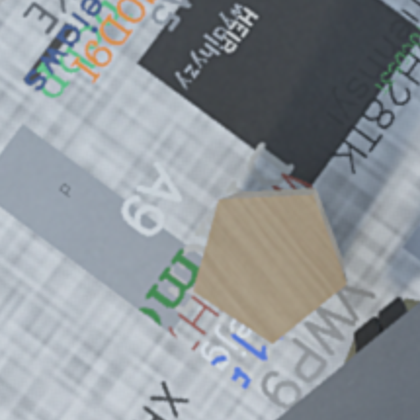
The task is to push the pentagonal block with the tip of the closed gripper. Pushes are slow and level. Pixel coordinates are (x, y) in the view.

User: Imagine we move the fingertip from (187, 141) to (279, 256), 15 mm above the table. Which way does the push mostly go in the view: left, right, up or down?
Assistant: down

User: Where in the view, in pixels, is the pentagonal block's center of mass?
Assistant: (274, 252)

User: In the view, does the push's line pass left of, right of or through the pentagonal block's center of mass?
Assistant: Through it

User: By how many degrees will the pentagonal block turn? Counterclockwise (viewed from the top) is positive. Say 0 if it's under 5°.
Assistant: 0
